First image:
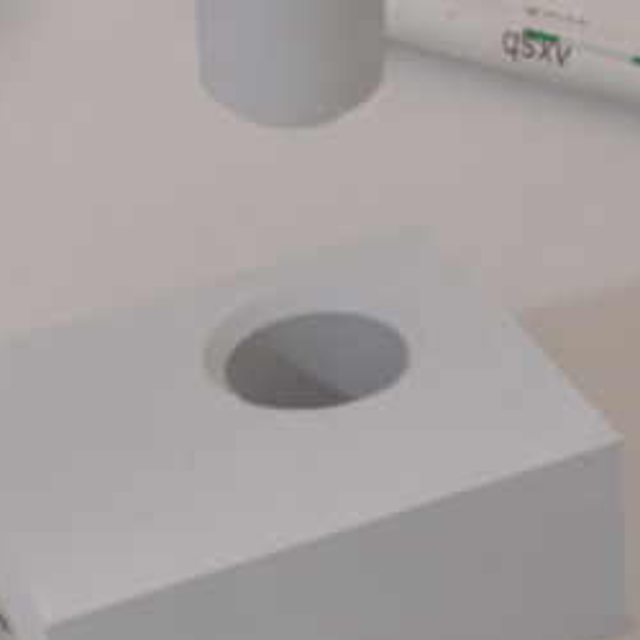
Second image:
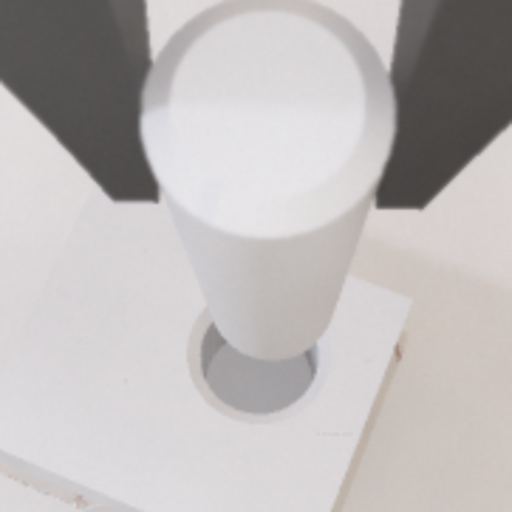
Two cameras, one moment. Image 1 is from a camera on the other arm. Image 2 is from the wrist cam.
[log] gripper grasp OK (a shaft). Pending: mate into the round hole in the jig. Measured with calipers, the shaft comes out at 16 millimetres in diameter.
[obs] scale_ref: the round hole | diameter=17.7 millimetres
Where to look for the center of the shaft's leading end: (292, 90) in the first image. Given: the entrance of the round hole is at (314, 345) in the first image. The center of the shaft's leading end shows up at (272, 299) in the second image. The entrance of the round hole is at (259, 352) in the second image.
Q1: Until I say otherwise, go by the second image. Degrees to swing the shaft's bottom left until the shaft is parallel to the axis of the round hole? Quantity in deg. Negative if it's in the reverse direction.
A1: 1
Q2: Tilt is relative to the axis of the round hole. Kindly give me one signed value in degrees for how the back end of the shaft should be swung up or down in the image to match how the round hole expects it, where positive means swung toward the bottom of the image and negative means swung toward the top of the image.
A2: -8°
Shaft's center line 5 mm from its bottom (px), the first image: (291, 39)
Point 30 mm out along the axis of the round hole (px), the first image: (276, 47)
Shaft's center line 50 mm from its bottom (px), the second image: (270, 216)
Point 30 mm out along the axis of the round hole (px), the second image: (258, 293)
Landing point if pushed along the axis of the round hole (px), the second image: (270, 348)
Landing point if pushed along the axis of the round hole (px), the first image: (323, 335)
